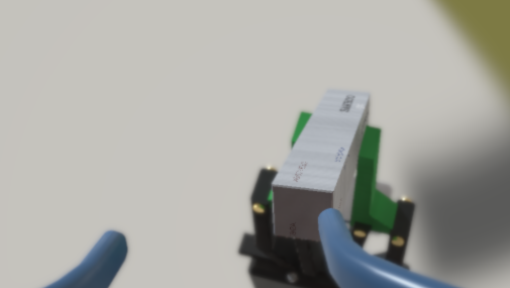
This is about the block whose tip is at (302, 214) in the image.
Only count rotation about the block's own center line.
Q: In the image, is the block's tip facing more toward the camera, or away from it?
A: Toward
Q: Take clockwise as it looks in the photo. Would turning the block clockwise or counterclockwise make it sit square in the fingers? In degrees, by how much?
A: Clockwise, 7°
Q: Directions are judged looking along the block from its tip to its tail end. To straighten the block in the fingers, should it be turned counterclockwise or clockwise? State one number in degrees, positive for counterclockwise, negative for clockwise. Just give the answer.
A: -7
